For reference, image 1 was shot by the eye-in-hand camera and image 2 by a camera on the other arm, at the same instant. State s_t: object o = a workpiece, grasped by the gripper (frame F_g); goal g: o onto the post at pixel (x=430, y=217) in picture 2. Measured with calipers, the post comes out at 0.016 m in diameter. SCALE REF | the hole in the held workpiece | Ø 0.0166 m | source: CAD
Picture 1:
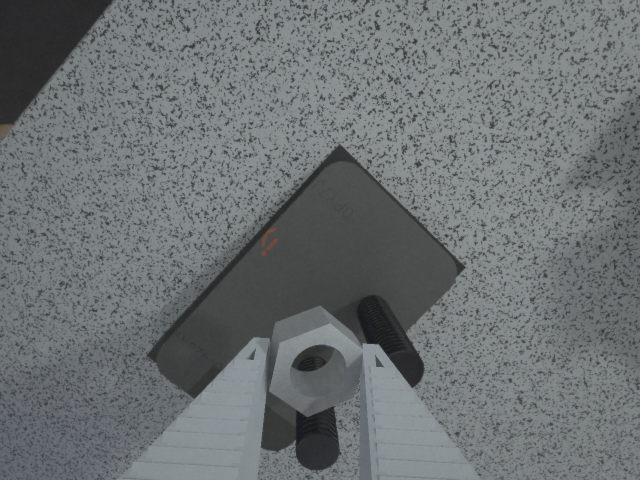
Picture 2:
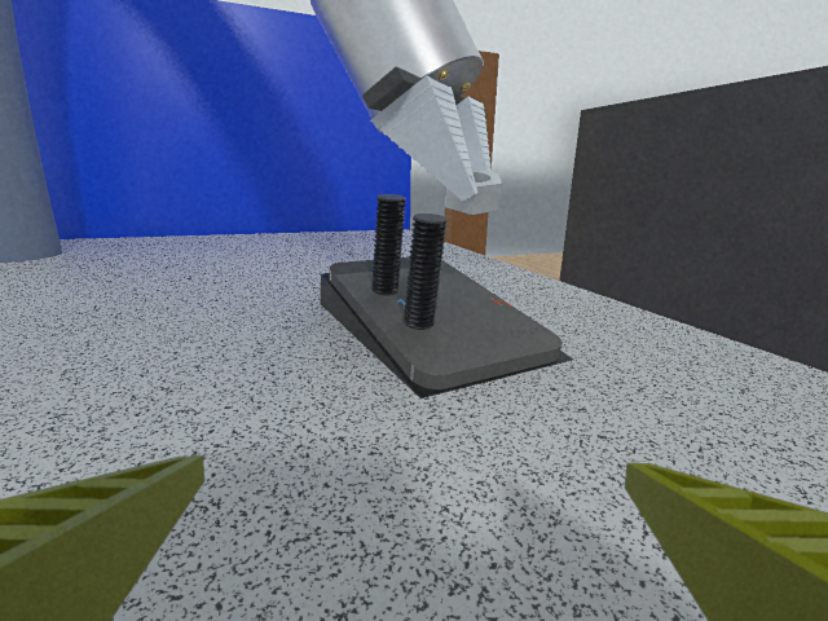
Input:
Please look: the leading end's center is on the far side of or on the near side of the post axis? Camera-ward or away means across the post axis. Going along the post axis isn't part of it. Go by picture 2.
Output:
Far side

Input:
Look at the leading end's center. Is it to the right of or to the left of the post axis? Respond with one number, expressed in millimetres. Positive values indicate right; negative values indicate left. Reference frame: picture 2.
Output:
18

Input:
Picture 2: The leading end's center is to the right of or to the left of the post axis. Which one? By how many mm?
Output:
Right, 18 mm

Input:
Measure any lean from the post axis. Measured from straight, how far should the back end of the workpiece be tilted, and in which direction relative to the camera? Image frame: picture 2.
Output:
9°, away from the camera

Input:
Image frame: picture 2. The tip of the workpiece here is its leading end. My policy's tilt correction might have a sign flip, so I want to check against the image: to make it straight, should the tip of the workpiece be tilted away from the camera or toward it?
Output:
The tip should be tilted toward the camera.

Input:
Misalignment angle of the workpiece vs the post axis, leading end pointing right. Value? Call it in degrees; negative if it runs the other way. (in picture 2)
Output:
2

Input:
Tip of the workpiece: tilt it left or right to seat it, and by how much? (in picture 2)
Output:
Left by 2°

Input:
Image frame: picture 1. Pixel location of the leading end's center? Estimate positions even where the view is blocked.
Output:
(309, 348)

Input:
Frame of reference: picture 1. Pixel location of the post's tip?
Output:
(402, 372)

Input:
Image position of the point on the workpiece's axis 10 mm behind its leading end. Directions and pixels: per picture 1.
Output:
(315, 364)

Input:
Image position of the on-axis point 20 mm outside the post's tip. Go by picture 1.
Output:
(421, 411)

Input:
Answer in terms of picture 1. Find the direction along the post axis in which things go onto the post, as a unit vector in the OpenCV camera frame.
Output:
[-0.05, -0.21, 0.98]

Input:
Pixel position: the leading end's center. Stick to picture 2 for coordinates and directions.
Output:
(470, 204)

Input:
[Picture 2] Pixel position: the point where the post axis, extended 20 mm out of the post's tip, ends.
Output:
(435, 170)

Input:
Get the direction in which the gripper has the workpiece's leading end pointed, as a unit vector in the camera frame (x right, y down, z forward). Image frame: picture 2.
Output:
[-0.04, 0.82, 0.57]

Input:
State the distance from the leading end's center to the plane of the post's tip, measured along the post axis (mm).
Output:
2 mm

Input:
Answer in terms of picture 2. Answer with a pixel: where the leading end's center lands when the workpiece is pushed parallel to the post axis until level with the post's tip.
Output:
(469, 208)

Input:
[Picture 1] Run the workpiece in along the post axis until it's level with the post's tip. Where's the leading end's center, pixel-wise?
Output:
(309, 344)

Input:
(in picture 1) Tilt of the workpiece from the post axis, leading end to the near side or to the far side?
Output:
Near side

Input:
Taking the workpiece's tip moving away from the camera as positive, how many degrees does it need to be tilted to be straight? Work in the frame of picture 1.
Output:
3°
